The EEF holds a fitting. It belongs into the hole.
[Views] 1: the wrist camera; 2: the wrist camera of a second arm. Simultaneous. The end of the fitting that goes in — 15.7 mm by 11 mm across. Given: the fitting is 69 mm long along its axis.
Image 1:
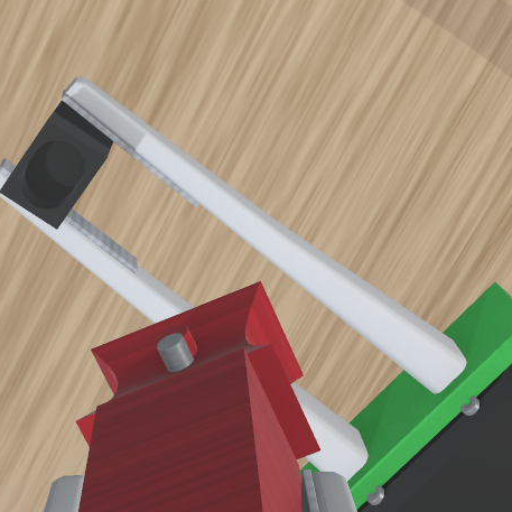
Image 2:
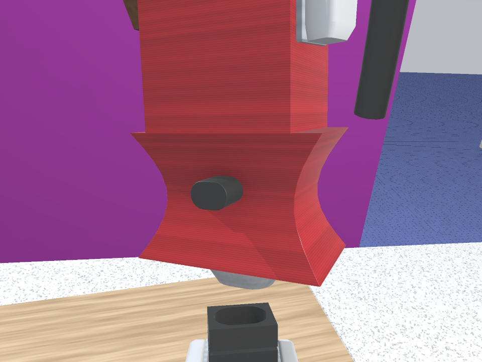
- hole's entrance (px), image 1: (52, 175)
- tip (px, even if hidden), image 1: (197, 347)
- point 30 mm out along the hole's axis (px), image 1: (25, 223)
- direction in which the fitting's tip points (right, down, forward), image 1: [0.00, -0.25, 0.97]
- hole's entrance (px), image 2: (240, 315)
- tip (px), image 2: (245, 279)
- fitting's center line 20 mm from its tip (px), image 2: (243, 176)
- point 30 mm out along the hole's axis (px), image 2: (239, 218)
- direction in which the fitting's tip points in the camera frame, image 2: [0.02, 0.98, 0.17]
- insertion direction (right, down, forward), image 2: [0.01, 0.99, 0.14]
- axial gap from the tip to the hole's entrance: 27.3 mm
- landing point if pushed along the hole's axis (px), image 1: (198, 288)
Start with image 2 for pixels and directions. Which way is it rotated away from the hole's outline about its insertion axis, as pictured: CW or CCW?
CW
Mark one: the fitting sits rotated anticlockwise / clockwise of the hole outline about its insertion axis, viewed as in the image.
clockwise
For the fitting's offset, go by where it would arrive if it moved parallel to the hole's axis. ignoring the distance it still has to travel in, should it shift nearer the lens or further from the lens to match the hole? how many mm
further from the lens, 40.7 mm
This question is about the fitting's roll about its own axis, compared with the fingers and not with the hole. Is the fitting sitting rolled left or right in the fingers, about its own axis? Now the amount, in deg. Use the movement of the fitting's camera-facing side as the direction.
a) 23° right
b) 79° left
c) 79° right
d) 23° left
a
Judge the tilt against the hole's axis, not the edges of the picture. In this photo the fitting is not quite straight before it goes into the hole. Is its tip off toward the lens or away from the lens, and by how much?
Away from the lens, 2°
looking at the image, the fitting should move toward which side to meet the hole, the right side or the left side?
the left side
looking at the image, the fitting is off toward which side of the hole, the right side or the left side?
the right side
